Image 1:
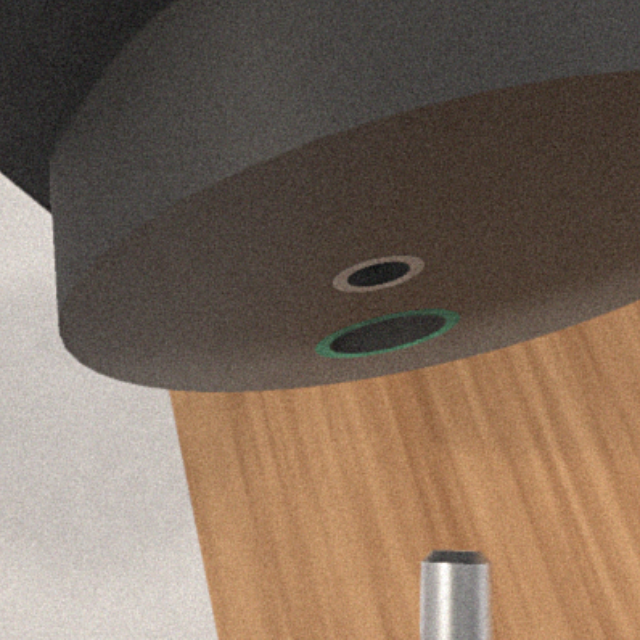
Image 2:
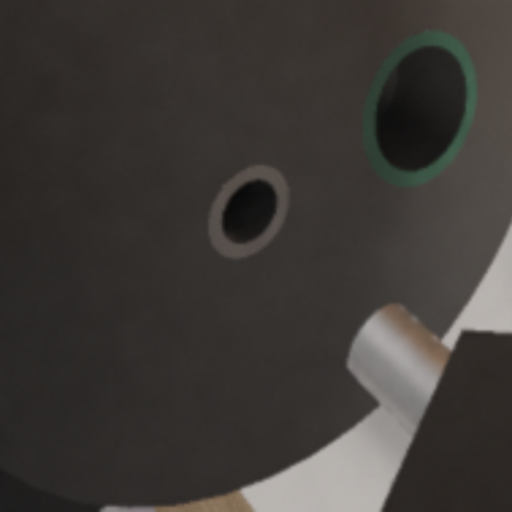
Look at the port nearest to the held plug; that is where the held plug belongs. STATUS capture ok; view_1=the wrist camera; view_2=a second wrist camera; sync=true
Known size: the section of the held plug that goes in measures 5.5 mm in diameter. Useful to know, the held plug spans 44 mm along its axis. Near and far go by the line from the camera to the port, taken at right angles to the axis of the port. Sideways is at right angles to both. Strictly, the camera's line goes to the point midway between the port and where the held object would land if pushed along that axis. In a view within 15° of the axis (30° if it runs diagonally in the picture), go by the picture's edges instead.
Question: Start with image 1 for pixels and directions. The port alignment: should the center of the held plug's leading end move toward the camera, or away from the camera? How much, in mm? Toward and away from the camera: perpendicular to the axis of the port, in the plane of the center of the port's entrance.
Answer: 4 mm away
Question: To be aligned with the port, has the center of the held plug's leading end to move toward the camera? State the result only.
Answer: no
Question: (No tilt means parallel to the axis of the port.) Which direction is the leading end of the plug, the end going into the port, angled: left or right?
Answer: right
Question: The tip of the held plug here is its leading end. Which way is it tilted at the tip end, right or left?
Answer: right
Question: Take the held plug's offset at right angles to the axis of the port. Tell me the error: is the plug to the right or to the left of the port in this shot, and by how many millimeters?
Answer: To the right, 1 millimeter
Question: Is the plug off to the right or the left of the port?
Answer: It's off to the right.
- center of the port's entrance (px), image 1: (378, 274)
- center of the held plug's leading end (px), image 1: (456, 550)
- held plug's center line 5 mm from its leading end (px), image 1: (456, 622)
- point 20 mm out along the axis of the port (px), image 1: (428, 490)
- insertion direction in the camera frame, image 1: [-0.22, -0.91, 0.34]
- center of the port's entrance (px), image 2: (250, 211)
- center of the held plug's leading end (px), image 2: (370, 331)
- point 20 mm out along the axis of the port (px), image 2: (374, 286)
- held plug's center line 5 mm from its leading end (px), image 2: (415, 375)
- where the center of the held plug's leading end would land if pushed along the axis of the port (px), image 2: (210, 225)
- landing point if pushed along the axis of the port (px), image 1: (386, 257)
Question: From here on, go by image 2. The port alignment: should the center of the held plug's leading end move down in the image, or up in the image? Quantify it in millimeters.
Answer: 3 mm up
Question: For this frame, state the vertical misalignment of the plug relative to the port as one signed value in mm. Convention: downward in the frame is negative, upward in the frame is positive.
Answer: -3 mm
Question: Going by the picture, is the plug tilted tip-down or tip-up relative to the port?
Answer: tip-up
